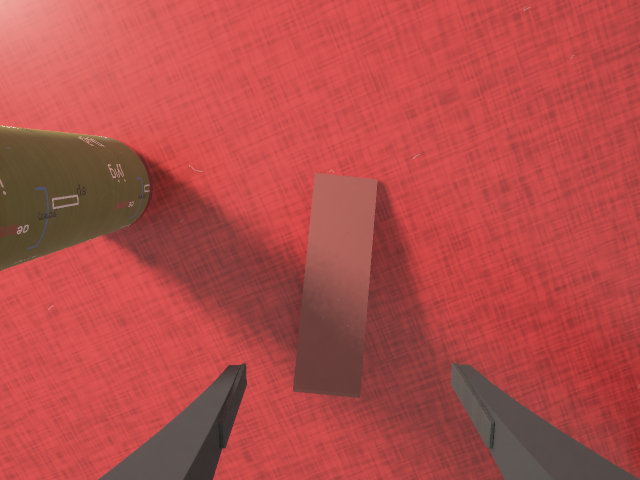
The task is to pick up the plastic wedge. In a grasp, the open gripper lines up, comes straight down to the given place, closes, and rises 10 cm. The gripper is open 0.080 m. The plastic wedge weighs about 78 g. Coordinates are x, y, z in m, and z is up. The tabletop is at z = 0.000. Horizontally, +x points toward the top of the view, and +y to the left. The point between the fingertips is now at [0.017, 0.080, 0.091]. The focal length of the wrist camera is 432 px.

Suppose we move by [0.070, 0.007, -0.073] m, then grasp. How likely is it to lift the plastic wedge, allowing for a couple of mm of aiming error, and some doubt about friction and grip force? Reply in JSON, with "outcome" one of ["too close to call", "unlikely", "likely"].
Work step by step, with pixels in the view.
Open fingertips: [253, 184] and [404, 183]
Their height above the table: 0.017 m
Way in: clear.
Between the pads: nothing. They close 0.011 m short of it.
Answer: {"outcome": "unlikely"}

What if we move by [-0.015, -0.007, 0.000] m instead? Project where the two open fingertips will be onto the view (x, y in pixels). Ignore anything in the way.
[265, 409] and [466, 409]

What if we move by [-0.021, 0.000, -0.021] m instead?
[256, 395] and [435, 395]
